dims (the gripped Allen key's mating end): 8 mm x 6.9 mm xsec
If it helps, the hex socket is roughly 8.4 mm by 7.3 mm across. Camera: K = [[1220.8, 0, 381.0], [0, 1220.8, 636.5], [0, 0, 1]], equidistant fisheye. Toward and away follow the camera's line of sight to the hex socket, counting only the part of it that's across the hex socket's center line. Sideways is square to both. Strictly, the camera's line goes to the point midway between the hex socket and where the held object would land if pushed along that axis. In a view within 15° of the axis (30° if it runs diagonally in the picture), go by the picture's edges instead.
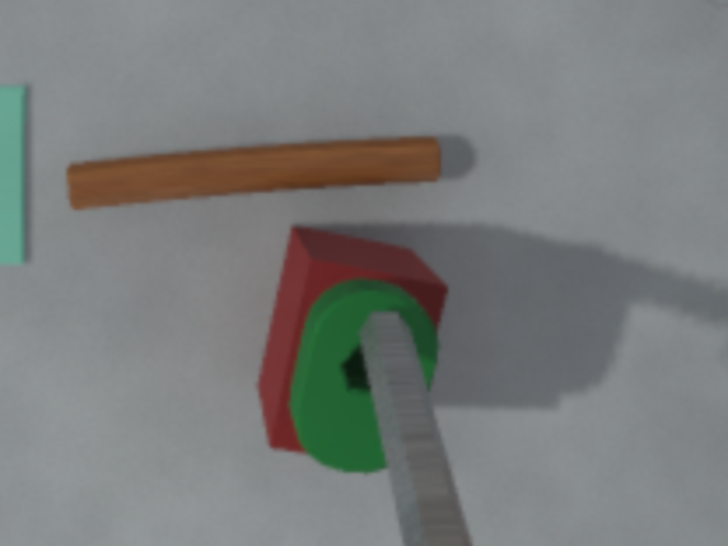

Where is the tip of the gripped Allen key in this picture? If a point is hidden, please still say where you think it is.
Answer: (384, 330)

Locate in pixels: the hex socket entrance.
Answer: (369, 369)

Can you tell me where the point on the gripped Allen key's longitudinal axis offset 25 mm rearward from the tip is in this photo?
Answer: (403, 407)

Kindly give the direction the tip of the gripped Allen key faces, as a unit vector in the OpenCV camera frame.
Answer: [-0.11, -0.64, 0.76]

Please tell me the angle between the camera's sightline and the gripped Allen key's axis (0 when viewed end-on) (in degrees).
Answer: 26

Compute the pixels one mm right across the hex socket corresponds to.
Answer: 6.3

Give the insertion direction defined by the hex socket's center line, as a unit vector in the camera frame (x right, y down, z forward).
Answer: [-0.15, -0.46, 0.87]

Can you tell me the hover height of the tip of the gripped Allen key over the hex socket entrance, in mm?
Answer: 2.2

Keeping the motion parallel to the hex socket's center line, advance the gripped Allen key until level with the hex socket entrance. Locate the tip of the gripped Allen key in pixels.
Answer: (382, 326)

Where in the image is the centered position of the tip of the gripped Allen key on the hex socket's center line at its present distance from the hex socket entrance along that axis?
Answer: (370, 373)

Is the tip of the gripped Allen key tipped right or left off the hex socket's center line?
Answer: right

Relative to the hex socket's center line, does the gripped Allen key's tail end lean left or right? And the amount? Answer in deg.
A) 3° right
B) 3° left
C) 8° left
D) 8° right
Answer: C

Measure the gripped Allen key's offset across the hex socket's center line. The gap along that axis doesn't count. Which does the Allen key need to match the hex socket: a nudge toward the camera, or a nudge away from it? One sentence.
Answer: It needs a nudge away from the camera.

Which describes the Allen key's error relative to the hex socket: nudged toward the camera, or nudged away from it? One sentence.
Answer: It's nudged toward the camera.

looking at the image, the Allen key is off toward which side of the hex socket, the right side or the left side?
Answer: the right side

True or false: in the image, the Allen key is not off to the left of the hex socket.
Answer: True

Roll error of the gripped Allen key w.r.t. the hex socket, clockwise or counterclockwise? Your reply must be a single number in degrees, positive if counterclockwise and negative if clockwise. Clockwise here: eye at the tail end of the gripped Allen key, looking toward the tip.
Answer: 15

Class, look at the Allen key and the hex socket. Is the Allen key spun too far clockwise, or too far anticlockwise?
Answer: anticlockwise

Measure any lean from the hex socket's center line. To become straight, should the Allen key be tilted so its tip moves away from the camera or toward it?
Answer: It should be tilted so its tip moves away from the camera.

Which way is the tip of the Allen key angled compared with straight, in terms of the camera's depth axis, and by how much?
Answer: Toward the camera, 10°
